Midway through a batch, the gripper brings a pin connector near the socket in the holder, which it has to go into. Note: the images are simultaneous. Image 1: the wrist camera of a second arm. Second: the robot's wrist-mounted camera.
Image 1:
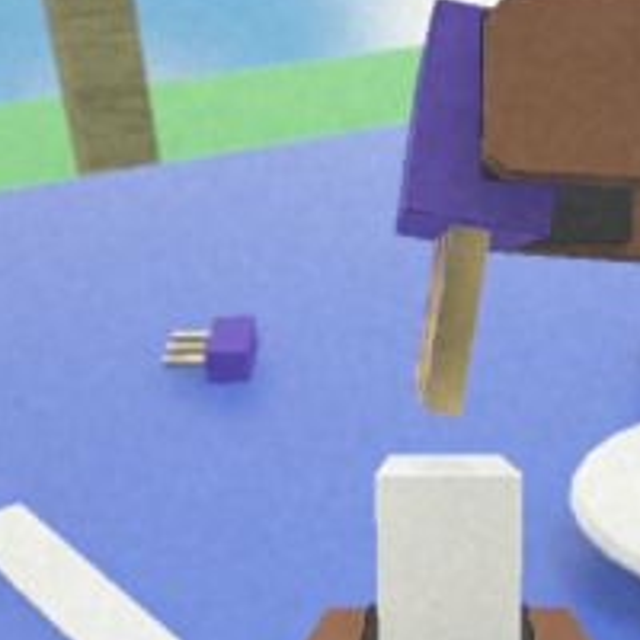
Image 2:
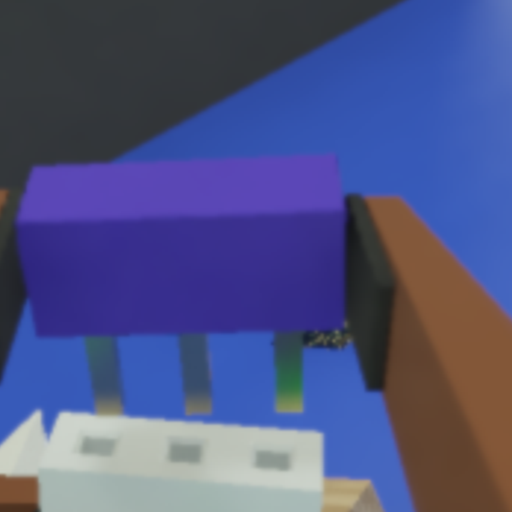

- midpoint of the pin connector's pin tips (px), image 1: x=433, y=402
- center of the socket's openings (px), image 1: x=446, y=463
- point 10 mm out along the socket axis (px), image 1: x=446, y=367
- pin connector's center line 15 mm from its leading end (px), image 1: x=456, y=256
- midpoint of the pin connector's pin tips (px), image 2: x=199, y=405
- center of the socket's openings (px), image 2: x=184, y=449
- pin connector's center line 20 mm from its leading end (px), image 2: x=188, y=284
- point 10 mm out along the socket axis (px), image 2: x=185, y=387
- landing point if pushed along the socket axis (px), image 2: x=198, y=445
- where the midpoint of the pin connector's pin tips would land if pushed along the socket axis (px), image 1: x=434, y=462
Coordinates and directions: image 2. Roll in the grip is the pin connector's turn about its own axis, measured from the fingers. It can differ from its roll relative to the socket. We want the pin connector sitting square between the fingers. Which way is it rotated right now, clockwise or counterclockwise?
Right now it's rotated clockwise, by 2°.
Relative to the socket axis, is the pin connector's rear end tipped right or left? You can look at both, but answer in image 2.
left
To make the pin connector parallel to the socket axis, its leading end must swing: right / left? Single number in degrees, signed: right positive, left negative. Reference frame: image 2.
-5
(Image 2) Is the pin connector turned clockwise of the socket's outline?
No.
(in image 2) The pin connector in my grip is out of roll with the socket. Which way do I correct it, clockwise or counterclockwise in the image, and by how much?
Clockwise, by 3°.
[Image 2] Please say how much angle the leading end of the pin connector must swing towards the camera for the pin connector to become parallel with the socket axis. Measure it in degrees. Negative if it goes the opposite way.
9
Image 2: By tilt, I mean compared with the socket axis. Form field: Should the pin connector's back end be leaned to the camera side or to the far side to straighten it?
The back end should be leaned 9° to the far side.
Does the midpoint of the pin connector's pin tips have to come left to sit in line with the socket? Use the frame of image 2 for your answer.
yes
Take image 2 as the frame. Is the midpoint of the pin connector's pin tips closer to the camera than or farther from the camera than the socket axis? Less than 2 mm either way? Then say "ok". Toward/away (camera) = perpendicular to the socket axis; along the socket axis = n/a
ok
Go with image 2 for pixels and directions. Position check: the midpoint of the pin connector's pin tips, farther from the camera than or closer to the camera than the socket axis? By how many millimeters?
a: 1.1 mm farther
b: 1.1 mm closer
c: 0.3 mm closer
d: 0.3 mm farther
a
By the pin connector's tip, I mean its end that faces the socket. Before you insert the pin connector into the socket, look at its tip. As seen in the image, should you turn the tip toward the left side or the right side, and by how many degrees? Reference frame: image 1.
The right side, 9 degrees
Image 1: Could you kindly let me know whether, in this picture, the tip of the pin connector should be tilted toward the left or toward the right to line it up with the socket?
The tip should be tilted toward the right.
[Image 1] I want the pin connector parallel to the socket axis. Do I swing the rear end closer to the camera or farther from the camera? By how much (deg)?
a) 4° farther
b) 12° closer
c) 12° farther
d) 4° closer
a
